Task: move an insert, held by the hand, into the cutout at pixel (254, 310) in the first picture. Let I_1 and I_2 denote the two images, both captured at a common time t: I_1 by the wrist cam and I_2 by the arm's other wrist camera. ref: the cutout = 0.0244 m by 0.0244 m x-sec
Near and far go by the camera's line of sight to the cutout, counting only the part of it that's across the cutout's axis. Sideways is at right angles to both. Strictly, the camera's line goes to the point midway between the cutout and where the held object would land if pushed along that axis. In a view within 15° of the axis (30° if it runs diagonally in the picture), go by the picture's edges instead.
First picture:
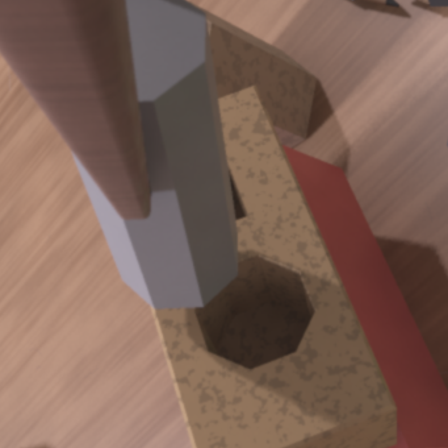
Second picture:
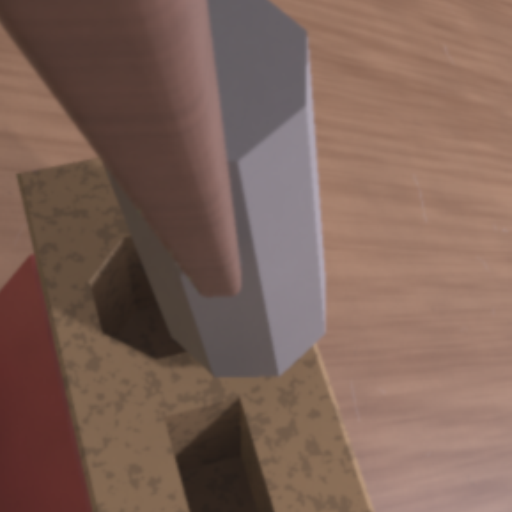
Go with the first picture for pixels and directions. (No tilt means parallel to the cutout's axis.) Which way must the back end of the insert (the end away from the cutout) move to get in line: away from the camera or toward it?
Toward it

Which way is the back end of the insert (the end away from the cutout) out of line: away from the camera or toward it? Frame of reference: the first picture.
Away from the camera

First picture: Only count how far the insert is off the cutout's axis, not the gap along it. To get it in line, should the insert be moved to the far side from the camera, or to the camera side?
To the camera side, 13 mm.

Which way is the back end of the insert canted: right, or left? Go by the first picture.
It's canted right.

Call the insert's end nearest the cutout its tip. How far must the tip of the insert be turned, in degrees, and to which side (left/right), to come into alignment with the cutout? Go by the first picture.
6 degrees, right

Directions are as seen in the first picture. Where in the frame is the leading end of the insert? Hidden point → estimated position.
(181, 256)

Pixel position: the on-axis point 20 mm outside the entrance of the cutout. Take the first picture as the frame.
(239, 270)

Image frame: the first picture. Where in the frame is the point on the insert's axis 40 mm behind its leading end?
(149, 136)

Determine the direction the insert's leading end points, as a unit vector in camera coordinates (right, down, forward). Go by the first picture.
[0.02, 0.55, 0.83]

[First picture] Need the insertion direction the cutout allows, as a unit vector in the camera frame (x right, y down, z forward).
[0.11, 0.48, 0.87]

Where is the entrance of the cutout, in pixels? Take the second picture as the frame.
(168, 289)

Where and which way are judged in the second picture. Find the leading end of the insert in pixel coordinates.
(249, 306)

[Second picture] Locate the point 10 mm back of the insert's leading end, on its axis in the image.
(243, 279)

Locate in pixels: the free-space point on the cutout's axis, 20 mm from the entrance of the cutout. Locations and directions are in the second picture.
(160, 225)

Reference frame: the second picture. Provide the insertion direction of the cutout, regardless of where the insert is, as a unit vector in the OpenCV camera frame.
[-0.14, 0.49, 0.86]

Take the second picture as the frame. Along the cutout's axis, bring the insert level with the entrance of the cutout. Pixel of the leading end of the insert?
(249, 337)

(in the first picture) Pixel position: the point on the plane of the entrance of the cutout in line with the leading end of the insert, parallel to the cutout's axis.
(191, 278)
